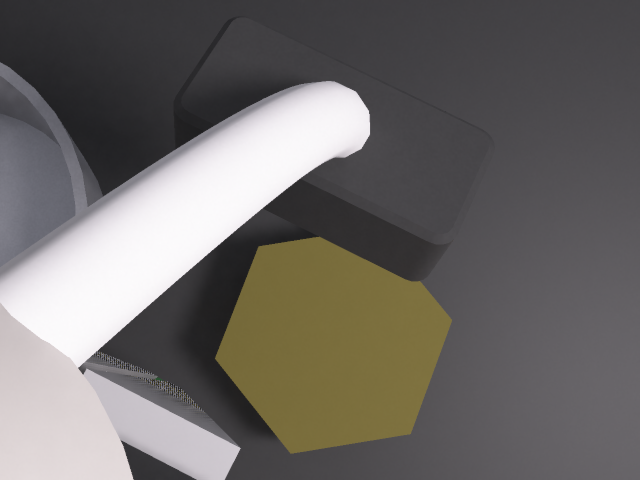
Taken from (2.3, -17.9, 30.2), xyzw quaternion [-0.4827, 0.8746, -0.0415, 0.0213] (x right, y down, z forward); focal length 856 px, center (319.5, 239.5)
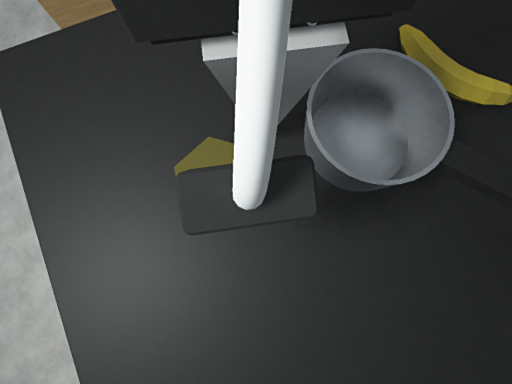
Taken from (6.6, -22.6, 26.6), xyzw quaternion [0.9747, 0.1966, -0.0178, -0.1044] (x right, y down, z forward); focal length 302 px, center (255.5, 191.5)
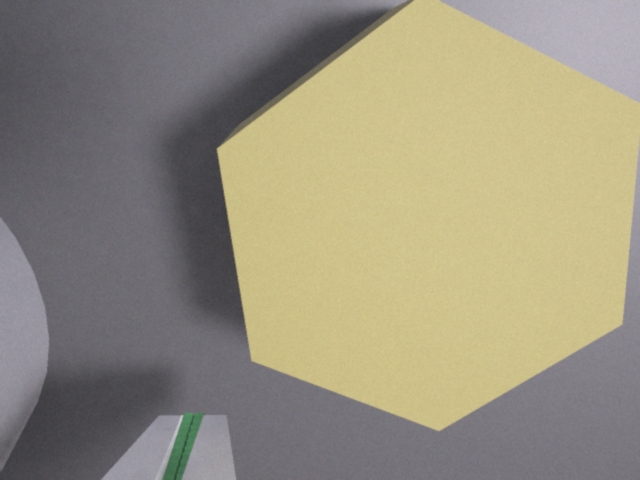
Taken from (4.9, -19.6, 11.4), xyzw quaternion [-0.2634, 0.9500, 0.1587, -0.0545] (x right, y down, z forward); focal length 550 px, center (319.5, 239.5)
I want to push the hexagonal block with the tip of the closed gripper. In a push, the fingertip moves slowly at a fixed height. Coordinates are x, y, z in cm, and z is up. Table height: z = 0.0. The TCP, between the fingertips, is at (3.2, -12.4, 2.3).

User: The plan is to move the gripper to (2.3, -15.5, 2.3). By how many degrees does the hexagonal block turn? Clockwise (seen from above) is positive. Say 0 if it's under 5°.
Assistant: 0

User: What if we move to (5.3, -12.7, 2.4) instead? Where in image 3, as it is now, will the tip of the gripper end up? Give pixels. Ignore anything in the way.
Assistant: (100, 369)

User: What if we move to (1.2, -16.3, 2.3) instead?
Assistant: (389, 319)

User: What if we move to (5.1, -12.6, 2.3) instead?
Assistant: (107, 378)

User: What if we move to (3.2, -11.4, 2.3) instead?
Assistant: (175, 461)
